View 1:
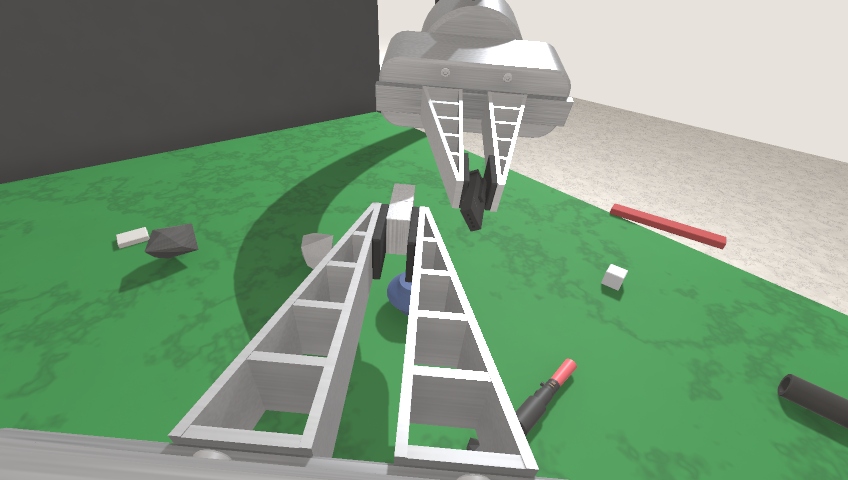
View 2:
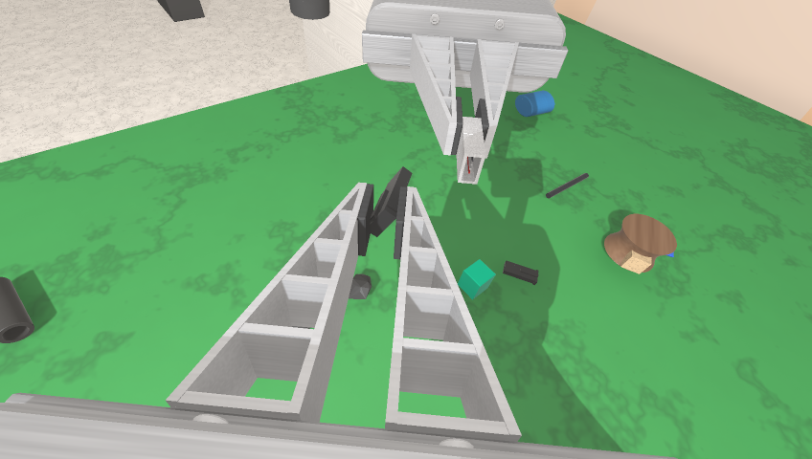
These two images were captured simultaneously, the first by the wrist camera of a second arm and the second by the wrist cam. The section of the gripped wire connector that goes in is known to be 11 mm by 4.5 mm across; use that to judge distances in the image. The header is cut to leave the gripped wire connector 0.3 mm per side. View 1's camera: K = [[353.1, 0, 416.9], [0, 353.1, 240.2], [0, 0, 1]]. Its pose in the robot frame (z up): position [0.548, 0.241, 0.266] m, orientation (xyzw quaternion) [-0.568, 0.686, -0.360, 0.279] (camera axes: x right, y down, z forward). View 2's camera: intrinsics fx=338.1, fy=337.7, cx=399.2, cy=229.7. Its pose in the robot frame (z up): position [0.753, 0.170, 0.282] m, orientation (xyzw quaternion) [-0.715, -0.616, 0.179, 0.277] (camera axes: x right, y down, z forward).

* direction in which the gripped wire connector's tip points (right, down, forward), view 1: [-0.23, 0.67, -0.71]
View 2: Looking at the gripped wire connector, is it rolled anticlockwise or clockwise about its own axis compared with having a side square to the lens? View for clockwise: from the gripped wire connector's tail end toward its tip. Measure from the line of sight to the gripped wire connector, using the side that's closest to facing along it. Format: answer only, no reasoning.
clockwise
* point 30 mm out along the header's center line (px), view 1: [410, 167]
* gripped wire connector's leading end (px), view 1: [470, 220]
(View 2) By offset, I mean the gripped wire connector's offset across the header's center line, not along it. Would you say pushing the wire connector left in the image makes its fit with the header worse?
Yes
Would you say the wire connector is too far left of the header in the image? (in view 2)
Yes
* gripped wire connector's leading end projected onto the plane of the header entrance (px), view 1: [470, 221]
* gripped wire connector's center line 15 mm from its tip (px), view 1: [474, 198]
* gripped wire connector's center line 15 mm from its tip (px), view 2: [390, 201]
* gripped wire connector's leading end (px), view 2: [399, 178]
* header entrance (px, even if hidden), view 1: [404, 200]
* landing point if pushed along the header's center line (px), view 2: [399, 176]
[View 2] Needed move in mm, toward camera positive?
4 mm
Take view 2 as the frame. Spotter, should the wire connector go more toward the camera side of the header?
Yes
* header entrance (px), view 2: [471, 169]
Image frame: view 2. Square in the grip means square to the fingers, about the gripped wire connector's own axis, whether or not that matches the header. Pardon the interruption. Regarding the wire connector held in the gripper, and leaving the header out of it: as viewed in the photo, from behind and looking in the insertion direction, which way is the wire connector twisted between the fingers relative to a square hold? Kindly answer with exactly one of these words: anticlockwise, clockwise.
clockwise
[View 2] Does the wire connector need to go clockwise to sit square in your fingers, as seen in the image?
No
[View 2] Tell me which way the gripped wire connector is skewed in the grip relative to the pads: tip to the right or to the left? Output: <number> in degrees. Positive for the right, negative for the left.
9
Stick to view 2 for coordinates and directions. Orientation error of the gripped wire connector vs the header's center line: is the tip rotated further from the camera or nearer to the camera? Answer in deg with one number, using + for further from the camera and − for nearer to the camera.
8
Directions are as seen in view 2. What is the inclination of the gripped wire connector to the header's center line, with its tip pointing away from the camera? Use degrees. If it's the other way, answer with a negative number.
8
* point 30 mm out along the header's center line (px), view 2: [476, 231]
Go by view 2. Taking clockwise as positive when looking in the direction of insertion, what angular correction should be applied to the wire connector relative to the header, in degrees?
-31°
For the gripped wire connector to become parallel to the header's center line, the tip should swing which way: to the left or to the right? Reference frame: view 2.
left
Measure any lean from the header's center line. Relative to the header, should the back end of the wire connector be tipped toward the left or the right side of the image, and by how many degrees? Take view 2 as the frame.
Toward the right side, 8 degrees
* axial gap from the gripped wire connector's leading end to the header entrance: 1 mm
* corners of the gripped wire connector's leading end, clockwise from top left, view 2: [403, 165], [412, 172], [396, 189], [387, 183]
